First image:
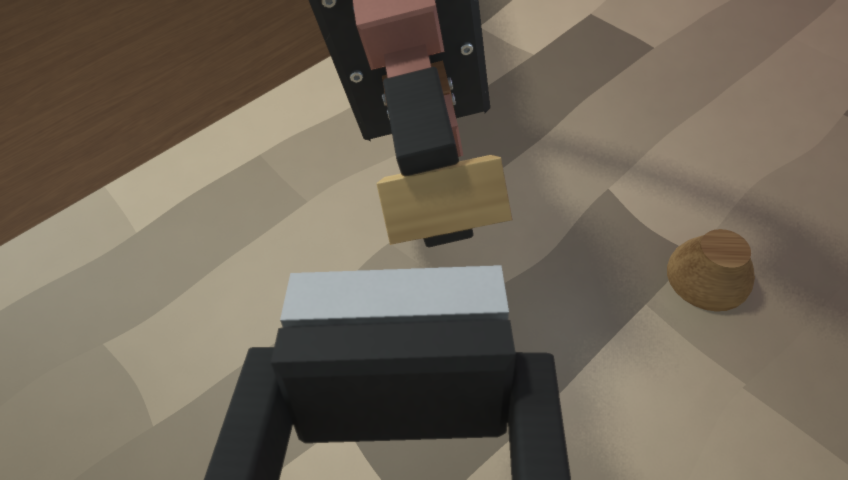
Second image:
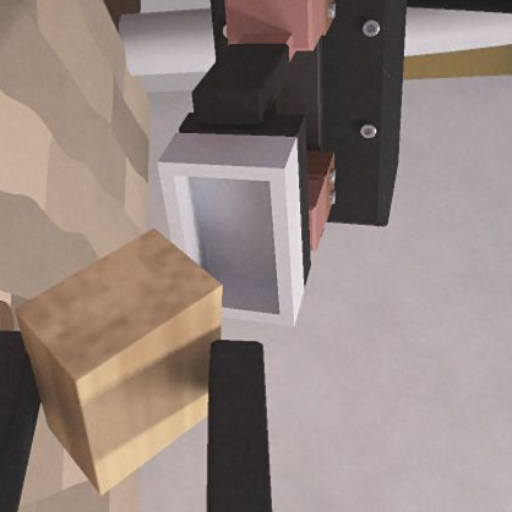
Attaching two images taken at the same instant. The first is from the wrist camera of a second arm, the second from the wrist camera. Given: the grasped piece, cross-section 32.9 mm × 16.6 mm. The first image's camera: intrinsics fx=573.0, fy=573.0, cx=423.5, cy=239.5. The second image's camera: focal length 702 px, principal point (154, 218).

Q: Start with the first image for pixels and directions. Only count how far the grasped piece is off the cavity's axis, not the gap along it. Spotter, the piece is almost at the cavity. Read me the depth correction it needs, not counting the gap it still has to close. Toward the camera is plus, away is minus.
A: -3 mm

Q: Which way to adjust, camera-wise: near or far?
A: Far.

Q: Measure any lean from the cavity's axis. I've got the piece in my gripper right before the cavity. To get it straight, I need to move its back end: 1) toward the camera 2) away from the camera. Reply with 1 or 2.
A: 1

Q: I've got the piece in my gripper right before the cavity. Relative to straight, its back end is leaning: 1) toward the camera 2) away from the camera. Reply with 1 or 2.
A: 2

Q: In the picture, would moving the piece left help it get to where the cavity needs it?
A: Yes

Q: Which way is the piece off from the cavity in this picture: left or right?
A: right

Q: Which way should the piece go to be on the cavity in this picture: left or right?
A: left
